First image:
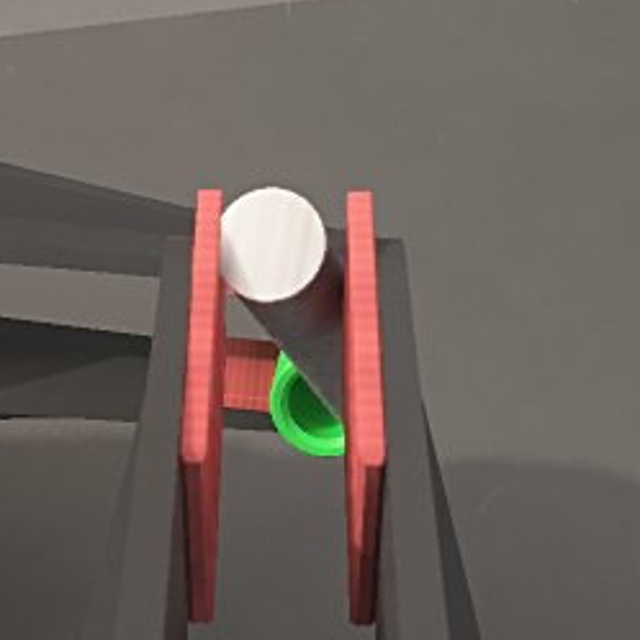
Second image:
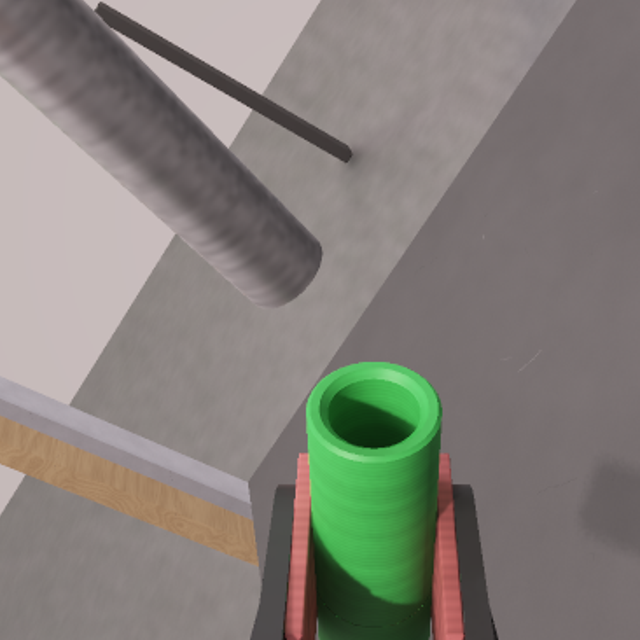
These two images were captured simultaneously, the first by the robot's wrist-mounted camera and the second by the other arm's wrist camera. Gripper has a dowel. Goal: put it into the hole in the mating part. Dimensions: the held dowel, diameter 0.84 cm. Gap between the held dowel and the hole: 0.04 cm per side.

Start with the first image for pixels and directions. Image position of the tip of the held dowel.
(364, 392)
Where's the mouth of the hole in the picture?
(325, 405)
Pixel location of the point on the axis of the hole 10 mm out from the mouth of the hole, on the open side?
(319, 443)
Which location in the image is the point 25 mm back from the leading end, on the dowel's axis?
(335, 345)
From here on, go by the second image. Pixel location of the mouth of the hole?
(374, 406)
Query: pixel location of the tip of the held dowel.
(285, 270)
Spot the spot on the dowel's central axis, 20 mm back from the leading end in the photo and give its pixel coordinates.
(142, 133)
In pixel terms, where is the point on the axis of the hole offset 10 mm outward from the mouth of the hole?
(374, 330)
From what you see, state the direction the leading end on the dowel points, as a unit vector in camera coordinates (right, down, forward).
[0.53, 0.59, 0.60]
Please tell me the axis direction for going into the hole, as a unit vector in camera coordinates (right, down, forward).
[0.00, 0.81, 0.59]
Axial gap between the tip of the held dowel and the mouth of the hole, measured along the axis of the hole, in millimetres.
13.5 mm
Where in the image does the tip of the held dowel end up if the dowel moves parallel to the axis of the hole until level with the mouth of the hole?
(292, 374)
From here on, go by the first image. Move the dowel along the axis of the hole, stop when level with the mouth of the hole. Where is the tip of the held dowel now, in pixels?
(369, 343)
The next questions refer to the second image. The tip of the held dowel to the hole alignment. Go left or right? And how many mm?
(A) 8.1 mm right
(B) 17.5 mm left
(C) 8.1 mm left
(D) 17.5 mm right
A
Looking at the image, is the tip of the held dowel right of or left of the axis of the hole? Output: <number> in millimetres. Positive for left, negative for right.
8.1
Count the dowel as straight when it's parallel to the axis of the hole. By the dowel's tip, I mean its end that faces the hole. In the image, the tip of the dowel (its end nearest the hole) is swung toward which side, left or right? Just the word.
right
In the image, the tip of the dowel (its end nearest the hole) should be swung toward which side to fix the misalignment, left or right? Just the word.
left
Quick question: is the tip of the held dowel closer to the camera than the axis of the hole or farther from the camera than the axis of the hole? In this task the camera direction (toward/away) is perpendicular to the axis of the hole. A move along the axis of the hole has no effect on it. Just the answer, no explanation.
farther
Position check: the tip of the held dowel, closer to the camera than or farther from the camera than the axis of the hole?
farther
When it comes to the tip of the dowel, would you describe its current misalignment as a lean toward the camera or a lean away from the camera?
Away
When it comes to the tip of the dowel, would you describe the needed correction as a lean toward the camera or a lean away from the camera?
Toward
